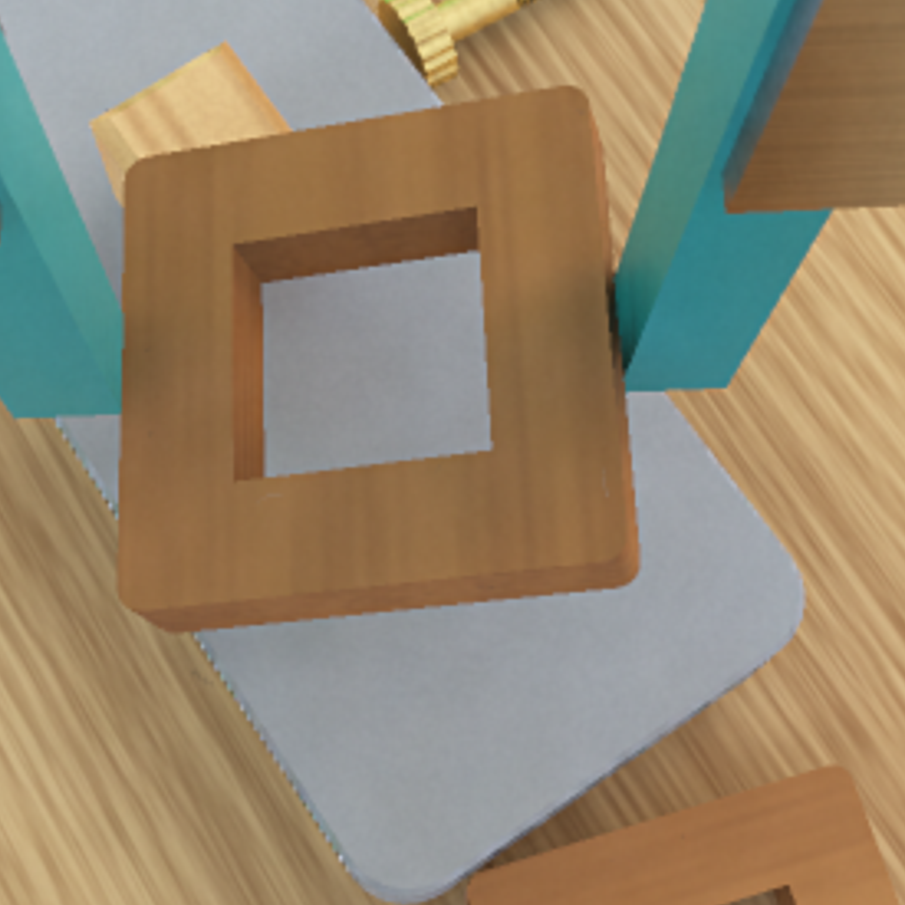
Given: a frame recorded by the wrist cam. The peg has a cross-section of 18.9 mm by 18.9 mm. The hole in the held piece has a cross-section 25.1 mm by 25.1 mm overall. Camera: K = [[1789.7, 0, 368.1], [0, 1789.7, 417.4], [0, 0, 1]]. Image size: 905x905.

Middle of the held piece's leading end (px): (381, 378)
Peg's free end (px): (199, 133)
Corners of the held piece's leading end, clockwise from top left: (158, 201), (601, 128), (643, 586), (154, 636)
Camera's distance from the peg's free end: 20.9 cm
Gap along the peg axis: 14.7 mm
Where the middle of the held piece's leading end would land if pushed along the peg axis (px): (382, 423)
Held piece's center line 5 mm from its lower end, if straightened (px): (381, 361)

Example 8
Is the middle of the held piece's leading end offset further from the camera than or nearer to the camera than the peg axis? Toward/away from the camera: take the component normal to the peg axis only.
Nearer

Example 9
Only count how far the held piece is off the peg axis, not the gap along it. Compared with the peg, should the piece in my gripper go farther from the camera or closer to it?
It should go farther from the camera.

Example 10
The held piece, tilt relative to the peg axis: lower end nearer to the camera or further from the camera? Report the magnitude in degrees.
Nearer, 4.7 degrees

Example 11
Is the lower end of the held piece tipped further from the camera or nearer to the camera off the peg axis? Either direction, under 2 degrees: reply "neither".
Nearer

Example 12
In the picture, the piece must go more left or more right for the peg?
More left

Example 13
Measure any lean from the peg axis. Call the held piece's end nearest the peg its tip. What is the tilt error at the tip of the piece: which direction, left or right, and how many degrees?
Right, 14.0°

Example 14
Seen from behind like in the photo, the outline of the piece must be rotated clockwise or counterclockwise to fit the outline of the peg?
counterclockwise

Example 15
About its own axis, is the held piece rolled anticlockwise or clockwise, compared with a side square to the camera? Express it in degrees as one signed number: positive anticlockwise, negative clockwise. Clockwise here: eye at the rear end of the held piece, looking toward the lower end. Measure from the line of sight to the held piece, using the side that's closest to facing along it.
-30.9
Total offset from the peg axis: 40.8 mm
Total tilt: 14.8 degrees
